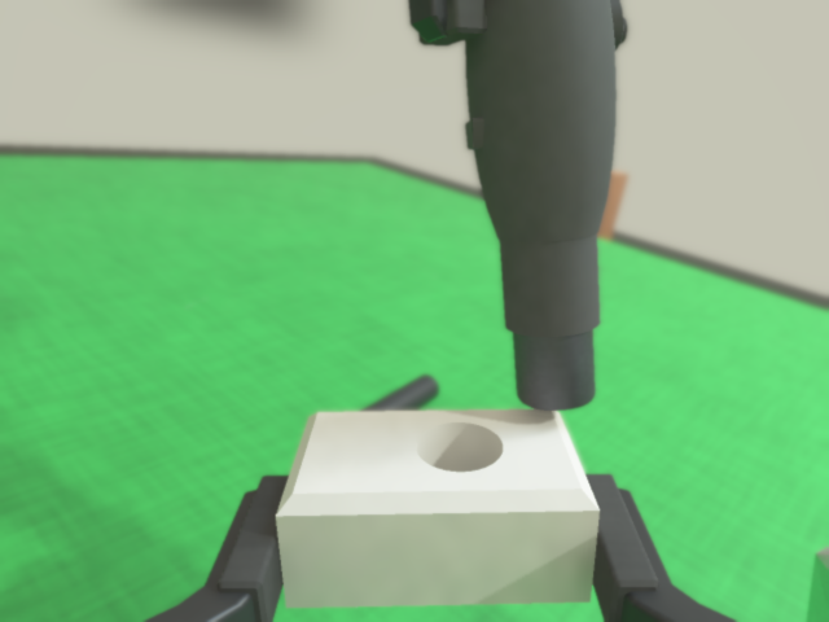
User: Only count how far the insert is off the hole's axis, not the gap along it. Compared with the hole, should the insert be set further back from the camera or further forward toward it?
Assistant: Further forward

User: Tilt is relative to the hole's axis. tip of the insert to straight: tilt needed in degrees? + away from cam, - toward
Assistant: +7°

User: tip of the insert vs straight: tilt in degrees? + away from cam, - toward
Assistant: -7°

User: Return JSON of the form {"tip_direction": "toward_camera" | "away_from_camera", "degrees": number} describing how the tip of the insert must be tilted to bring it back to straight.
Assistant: {"tip_direction": "away_from_camera", "degrees": 7}

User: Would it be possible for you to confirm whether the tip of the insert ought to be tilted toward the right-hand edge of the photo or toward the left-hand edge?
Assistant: It ought to be tilted toward the left-hand edge.

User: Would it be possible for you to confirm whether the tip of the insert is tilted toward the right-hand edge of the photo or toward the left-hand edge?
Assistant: It is tilted toward the right-hand edge.

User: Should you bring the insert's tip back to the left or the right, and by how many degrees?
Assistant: The left, 6°

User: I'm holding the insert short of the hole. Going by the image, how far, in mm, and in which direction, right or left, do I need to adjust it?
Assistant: 13.3 mm, left
